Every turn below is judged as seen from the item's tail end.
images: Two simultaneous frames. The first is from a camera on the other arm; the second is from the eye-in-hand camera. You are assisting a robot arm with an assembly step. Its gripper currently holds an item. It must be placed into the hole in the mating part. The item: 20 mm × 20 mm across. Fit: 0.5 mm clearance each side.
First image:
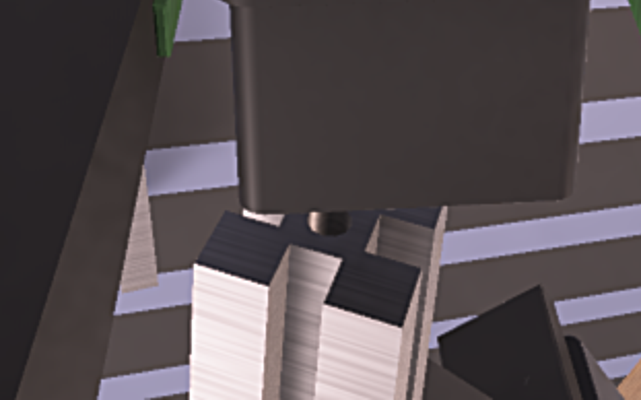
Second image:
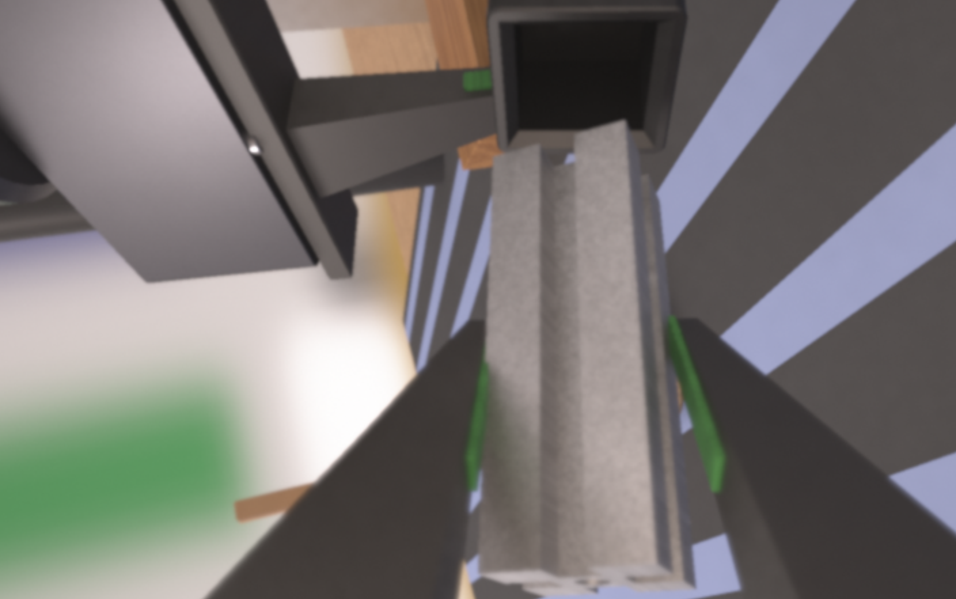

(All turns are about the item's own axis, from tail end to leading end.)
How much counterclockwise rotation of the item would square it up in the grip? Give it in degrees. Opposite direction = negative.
-21
